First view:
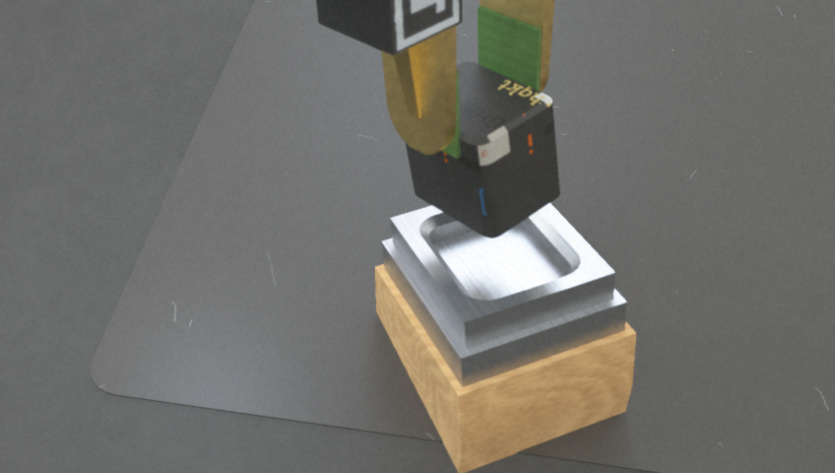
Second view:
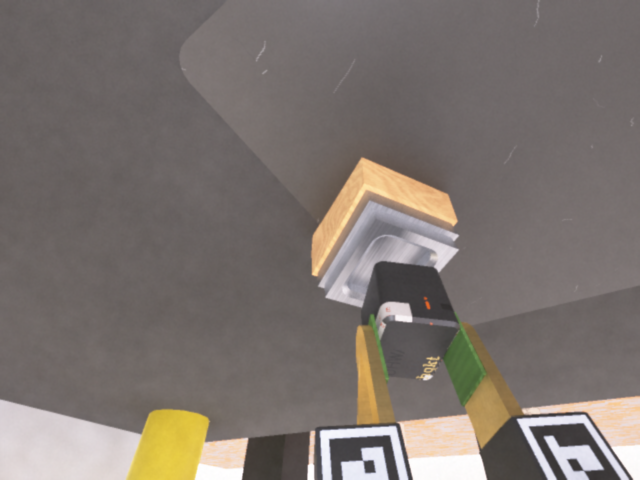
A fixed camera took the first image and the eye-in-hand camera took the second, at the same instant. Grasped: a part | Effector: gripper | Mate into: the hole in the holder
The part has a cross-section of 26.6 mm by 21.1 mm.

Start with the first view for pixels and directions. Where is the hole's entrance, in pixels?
(497, 244)
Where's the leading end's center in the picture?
(486, 195)
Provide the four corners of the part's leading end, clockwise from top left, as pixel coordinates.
(415, 194), (480, 154), (559, 196), (493, 241)
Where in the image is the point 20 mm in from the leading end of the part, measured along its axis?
(475, 116)
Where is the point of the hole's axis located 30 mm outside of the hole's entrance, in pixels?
(494, 125)
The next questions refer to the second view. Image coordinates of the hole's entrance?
(388, 274)
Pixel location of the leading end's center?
(396, 291)
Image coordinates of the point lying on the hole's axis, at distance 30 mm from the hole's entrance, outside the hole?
(409, 342)
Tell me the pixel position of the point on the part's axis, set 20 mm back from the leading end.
(407, 339)
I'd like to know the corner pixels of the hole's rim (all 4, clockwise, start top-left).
(381, 236), (437, 256), (394, 306), (344, 291)
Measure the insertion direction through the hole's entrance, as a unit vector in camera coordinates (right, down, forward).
[-0.05, -0.61, 0.79]
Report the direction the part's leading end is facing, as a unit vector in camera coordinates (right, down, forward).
[0.03, -0.58, 0.81]
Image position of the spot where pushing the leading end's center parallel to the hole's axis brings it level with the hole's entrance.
(389, 269)
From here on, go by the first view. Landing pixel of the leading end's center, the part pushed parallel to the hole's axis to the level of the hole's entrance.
(488, 239)
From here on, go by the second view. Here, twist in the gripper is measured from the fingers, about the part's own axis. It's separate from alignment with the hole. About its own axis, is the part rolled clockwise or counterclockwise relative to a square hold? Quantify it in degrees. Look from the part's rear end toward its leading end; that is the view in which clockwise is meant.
clockwise, 5°
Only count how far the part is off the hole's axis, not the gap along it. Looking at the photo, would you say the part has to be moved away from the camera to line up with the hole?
Yes
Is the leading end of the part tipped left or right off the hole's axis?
right
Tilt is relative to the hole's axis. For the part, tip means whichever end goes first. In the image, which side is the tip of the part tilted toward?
Right
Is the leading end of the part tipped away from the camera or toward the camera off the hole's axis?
away
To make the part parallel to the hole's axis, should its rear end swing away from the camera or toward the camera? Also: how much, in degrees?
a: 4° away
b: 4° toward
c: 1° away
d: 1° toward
a
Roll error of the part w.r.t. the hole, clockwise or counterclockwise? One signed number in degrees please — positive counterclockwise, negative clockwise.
17
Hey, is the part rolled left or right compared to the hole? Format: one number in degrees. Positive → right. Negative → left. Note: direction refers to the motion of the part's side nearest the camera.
-17
